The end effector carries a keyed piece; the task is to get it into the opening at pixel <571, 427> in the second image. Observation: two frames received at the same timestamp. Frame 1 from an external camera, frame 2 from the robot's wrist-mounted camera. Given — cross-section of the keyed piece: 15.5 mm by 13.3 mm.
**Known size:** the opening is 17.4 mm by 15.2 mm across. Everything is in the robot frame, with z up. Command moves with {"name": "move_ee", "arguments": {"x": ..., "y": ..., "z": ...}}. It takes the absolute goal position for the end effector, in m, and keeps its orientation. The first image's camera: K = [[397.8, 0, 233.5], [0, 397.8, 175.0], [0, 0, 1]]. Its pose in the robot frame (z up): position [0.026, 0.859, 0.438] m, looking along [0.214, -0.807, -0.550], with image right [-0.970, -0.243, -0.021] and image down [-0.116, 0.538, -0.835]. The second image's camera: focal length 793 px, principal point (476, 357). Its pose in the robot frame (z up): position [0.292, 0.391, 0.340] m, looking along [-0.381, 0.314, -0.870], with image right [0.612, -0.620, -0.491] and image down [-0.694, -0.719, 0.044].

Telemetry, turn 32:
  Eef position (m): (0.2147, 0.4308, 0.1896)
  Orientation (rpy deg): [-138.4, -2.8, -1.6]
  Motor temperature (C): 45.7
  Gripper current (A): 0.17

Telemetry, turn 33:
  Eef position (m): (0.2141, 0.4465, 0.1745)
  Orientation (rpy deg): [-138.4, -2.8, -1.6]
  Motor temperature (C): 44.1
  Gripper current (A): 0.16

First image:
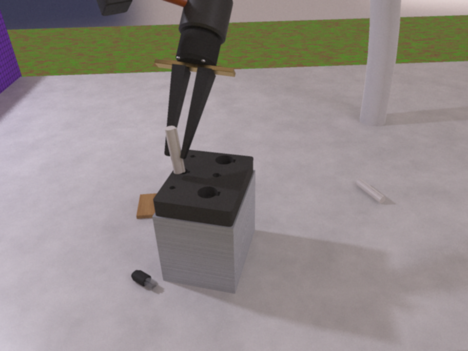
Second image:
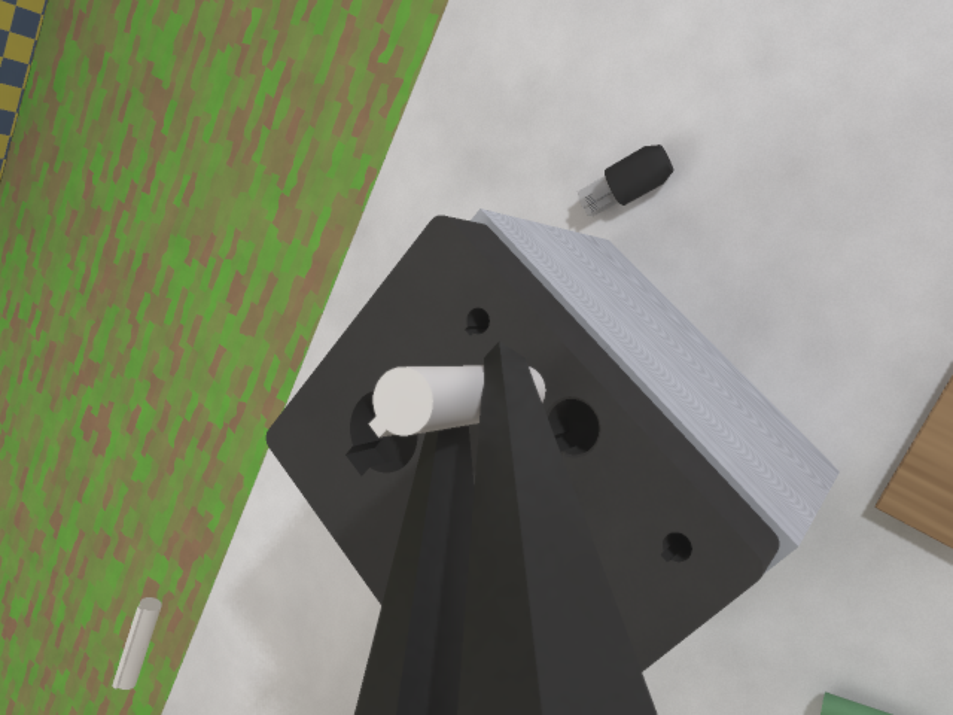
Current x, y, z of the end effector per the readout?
(0.2141, 0.4465, 0.1745)

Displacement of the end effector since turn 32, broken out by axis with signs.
(-0.0006, 0.0157, -0.0151)

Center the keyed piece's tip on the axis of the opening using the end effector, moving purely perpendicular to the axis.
{"name": "move_ee", "arguments": {"x": 0.2143, "y": 0.4317, "z": 0.1745}}
